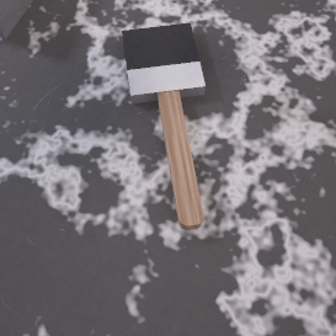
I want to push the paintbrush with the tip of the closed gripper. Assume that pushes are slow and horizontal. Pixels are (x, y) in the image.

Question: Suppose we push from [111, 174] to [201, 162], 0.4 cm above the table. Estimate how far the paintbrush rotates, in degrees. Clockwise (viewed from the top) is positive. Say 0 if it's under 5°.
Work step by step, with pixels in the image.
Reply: In the image, it goes mostly right.
The center of mass is at [167, 93].
The push's line passes below the center of mass.
Pushing right, below the center of mass, turns it counterclockwise.
Answer: -16
